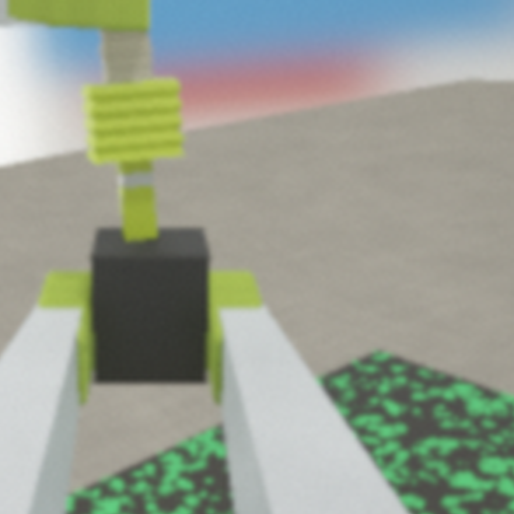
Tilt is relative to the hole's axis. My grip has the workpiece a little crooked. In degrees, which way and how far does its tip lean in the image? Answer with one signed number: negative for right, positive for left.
-4°
